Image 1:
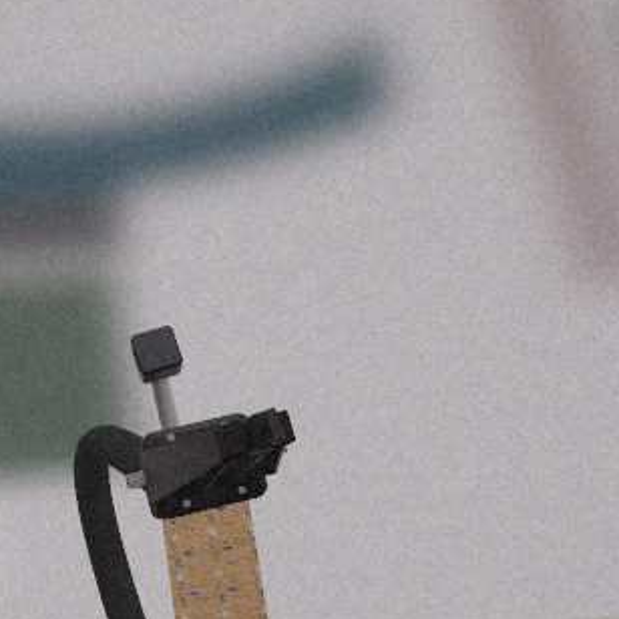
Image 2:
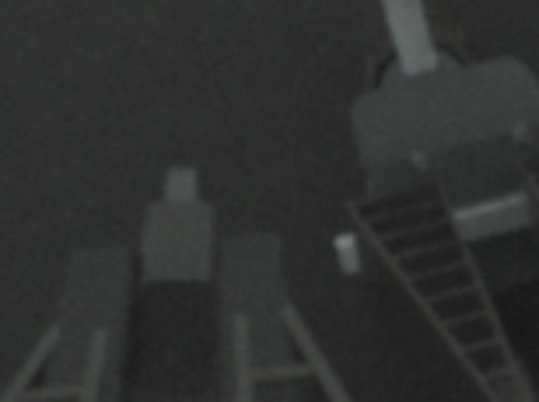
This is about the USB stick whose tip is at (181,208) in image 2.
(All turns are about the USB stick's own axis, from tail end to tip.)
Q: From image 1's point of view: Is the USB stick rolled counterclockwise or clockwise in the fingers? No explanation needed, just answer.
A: counterclockwise
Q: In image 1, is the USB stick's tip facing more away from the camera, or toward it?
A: toward
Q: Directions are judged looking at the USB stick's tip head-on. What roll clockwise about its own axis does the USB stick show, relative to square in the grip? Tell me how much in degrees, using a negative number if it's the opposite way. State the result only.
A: -5
